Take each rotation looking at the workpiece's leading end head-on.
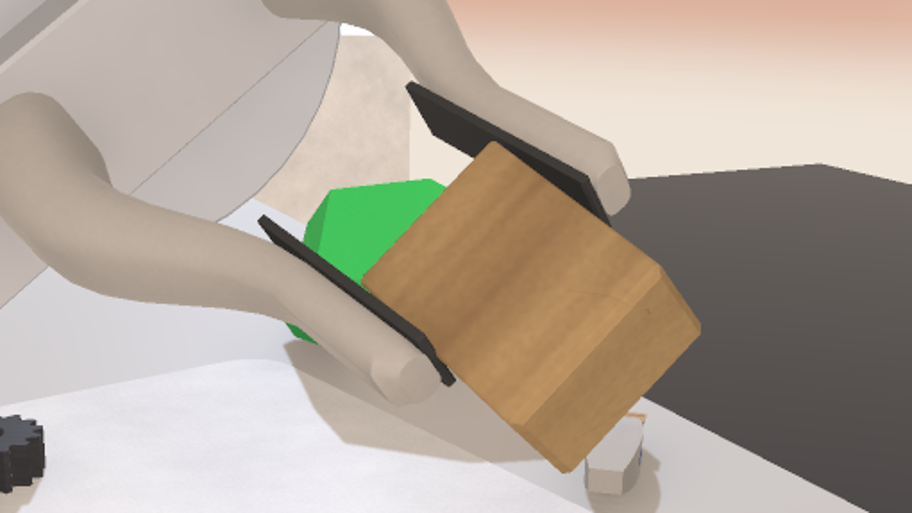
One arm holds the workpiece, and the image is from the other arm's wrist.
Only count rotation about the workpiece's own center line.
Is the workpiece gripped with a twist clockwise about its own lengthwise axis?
No
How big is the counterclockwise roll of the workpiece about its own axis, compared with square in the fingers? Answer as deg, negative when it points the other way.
9
